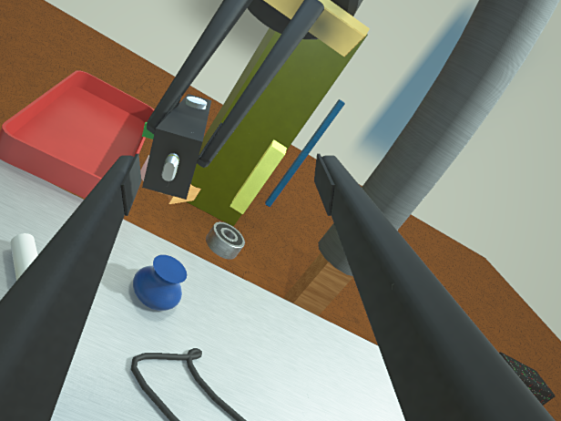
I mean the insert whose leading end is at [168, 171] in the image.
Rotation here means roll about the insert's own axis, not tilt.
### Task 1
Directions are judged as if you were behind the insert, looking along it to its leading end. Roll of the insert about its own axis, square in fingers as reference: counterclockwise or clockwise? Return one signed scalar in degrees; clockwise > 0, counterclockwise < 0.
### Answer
16

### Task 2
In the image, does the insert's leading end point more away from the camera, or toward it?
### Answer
toward

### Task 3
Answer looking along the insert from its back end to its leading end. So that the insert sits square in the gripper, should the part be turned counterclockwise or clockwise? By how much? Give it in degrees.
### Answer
counterclockwise, 16°

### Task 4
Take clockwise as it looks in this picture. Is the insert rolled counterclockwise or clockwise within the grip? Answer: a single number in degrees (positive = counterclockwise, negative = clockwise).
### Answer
16
